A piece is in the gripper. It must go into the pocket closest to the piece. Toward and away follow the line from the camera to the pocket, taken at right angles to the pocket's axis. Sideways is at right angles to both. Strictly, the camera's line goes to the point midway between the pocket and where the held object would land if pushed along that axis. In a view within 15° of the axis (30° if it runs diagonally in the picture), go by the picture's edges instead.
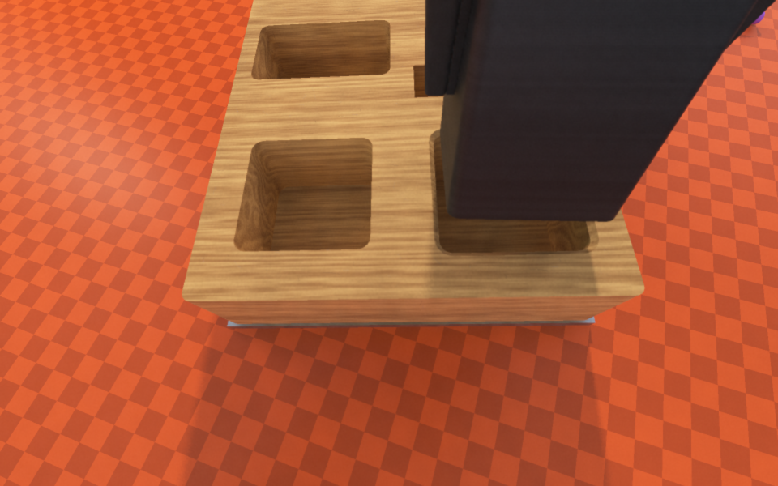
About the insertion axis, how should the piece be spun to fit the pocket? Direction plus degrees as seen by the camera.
CCW 2°
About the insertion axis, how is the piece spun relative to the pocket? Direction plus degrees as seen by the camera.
CW 2°
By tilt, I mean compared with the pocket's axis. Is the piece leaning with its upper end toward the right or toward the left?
Its upper end is leaning toward the left.
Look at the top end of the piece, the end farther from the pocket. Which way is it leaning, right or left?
Left
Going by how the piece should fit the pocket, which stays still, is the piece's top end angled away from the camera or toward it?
The top end is angled 16 degrees away from the camera.
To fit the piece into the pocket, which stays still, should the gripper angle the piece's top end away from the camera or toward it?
Angle the top end 16 degrees toward the camera.
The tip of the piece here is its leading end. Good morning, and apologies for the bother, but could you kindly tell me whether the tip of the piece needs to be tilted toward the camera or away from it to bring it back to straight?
Away
